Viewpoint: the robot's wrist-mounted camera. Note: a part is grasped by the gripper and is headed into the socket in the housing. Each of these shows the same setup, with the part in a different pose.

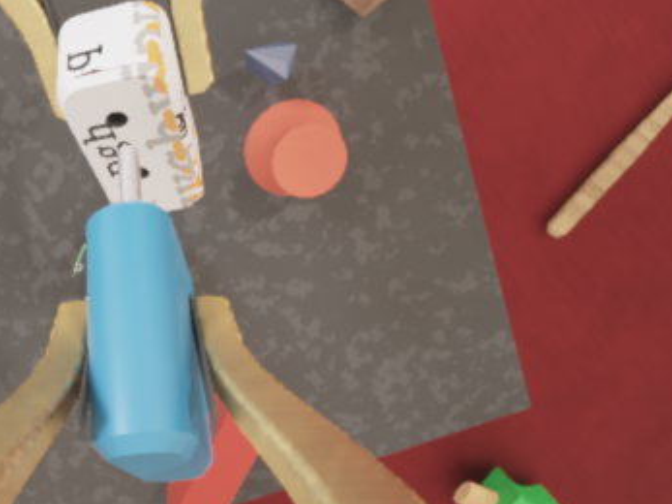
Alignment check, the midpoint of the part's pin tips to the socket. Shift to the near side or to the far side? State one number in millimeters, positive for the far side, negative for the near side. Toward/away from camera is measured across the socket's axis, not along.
-0.8
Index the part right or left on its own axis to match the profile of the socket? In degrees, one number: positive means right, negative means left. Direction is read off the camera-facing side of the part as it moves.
-2
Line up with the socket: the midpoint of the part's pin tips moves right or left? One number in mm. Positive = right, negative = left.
-1.7
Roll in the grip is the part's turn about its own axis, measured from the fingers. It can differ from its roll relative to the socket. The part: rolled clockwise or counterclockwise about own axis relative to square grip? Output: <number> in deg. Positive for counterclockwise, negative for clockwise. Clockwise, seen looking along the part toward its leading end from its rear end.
12
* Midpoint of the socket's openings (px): [129, 148]

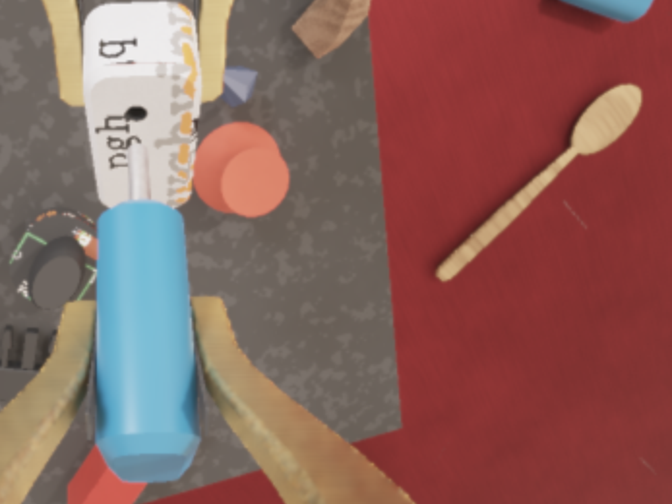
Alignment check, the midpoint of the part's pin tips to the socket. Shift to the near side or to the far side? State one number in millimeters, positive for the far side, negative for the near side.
0.0
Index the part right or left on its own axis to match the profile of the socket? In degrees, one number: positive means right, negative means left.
0
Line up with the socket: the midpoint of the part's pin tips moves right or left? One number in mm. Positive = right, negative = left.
0.0
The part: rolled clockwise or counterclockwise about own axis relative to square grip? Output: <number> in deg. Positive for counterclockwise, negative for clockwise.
0
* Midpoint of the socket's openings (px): [137, 143]

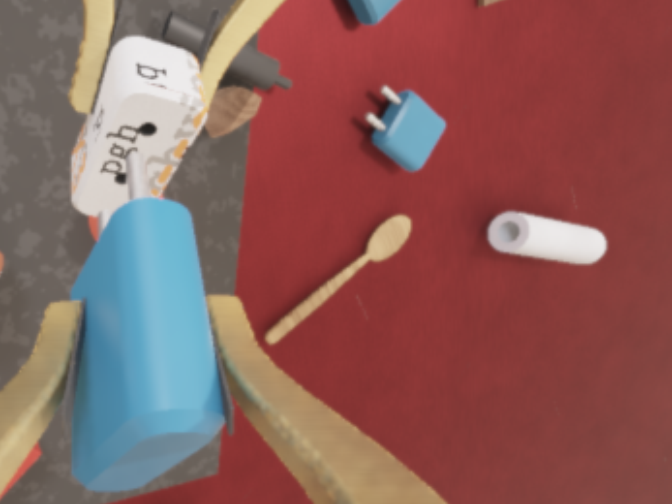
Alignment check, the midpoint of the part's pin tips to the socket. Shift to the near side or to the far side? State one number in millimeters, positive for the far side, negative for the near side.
12.2
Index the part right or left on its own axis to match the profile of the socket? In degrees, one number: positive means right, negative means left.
-1
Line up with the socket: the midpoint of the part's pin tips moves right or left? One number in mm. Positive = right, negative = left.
4.1
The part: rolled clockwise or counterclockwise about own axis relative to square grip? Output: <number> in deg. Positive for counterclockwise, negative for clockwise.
-23
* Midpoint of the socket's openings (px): [134, 155]

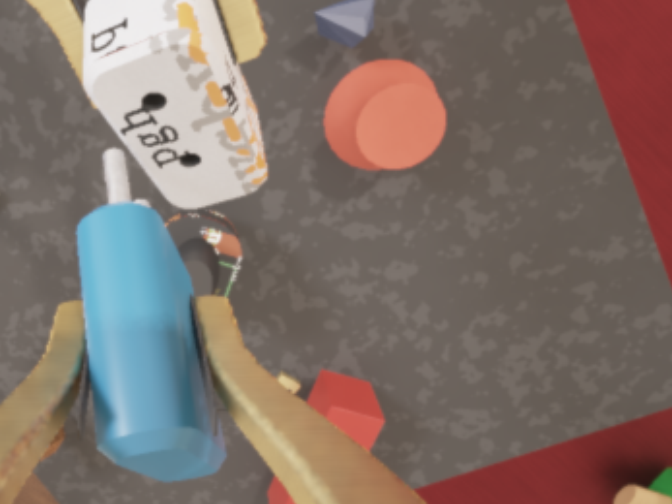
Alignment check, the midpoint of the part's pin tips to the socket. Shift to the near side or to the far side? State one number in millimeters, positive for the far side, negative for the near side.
-13.6
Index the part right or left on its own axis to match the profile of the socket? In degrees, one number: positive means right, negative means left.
-9
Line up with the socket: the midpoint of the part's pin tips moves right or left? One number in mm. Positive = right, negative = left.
10.1
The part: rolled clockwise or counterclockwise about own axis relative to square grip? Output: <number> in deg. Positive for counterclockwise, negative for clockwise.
16
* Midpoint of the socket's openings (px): [173, 133]

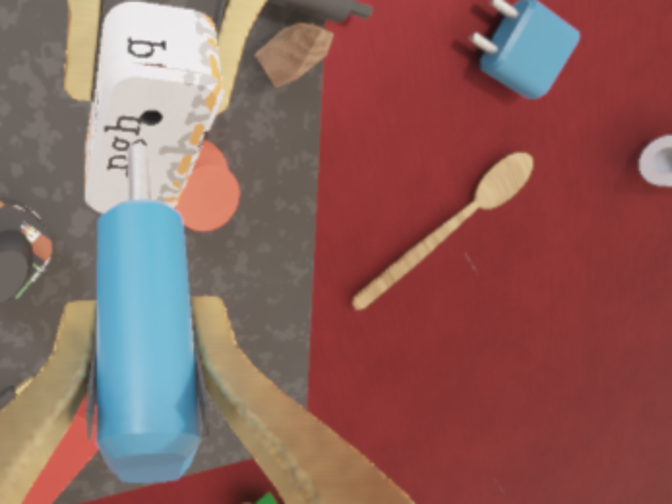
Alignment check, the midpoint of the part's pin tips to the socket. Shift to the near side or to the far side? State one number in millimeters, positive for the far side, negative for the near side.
-1.8
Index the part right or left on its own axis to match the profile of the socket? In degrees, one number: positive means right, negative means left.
12
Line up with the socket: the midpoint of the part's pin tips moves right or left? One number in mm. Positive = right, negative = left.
1.1
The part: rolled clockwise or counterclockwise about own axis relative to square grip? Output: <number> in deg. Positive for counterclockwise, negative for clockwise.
0
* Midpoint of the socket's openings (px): [142, 147]

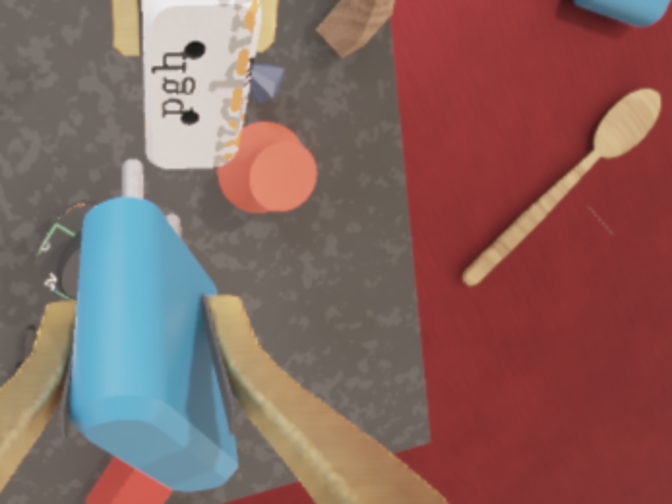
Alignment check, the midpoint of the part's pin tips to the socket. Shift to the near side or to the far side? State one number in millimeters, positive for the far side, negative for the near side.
-11.7
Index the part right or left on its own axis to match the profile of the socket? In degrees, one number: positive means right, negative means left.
27
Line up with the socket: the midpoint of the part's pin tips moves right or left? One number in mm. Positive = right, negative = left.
10.8
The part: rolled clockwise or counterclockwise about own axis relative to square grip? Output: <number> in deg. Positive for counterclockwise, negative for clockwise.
27
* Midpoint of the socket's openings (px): [192, 86]

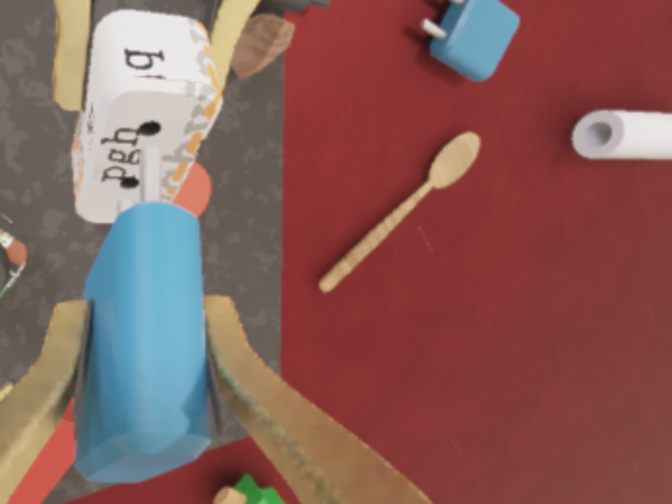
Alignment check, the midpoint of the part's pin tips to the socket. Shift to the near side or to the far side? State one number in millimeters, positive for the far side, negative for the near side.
-2.5
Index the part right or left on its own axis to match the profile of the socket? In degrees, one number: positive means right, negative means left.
-4
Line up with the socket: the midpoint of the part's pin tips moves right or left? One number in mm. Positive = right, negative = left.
1.0
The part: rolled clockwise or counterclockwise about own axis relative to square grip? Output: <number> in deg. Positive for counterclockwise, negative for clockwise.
-18
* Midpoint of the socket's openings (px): [139, 158]

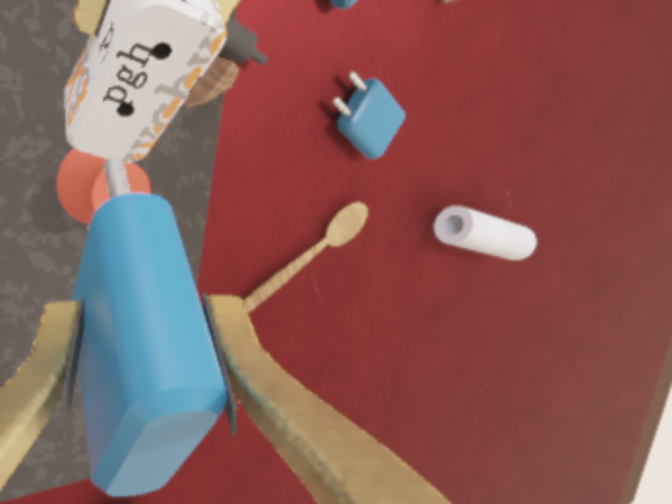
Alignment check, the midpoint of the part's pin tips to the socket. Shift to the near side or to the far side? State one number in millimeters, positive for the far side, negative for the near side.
-6.6
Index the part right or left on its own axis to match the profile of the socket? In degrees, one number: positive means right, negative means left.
12
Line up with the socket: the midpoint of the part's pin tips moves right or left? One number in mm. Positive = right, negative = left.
12.2
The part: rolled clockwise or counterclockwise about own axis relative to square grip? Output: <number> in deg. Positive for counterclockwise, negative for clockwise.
-16
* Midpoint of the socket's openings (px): [142, 82]
